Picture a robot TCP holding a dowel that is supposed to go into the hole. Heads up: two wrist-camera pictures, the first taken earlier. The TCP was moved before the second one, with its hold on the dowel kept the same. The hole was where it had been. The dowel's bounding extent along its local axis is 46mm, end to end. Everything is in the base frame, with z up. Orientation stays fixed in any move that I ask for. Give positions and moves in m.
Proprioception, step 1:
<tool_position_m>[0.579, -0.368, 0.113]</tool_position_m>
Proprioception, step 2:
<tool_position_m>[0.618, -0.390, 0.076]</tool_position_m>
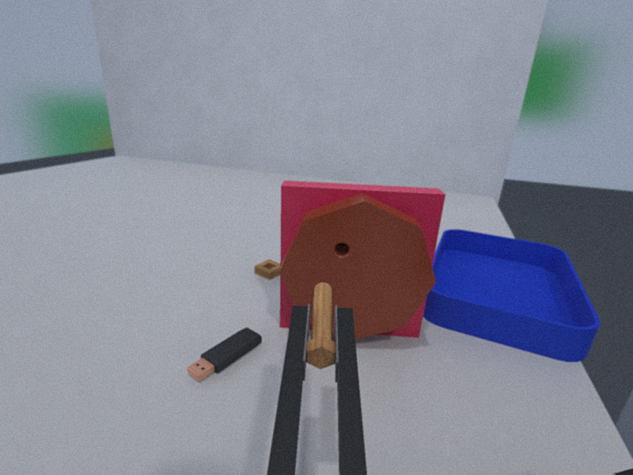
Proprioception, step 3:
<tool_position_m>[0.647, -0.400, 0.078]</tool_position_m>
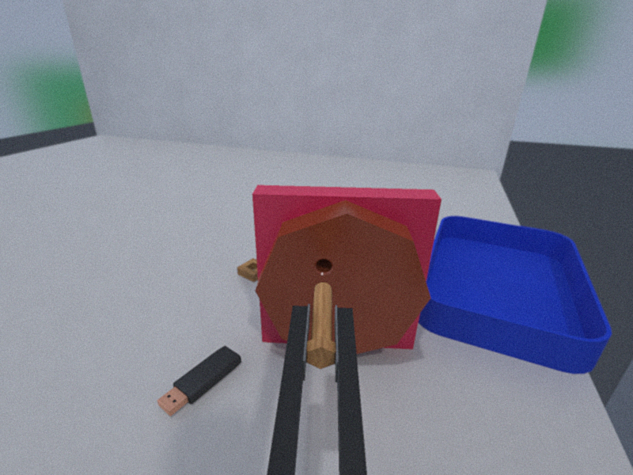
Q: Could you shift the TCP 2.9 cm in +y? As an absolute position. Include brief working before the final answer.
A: Now at [0.647, -0.400, 0.078]
Move by [0.000, 0.029, 0.000]
x: 0.647 + 0.000 = 0.647
y: -0.400 + 0.029 = -0.371
z: 0.078 + 0.000 = 0.078
Final answer: [0.647, -0.371, 0.078]
